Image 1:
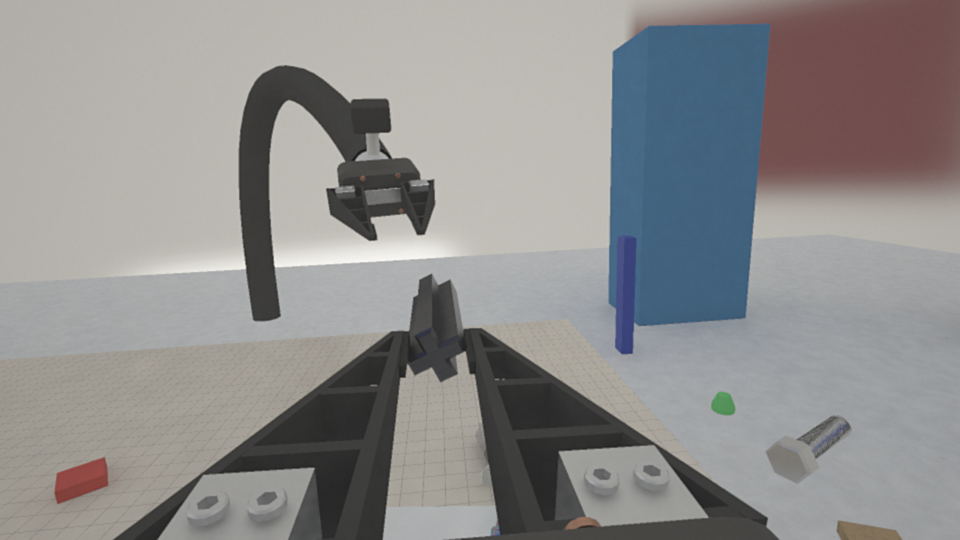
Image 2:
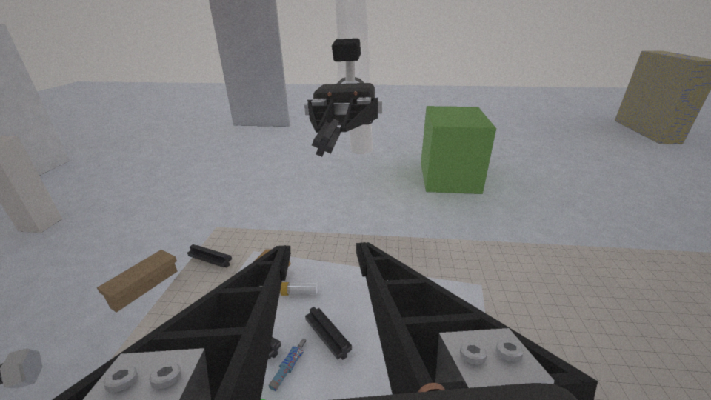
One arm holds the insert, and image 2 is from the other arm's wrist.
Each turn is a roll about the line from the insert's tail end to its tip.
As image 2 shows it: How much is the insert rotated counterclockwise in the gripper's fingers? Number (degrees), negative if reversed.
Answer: -25

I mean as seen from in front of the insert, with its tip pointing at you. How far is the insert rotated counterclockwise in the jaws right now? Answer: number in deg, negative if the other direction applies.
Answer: -25

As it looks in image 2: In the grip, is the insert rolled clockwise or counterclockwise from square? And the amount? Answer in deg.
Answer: 25 degrees clockwise

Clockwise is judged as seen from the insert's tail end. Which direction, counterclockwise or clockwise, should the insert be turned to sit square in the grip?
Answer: Clockwise
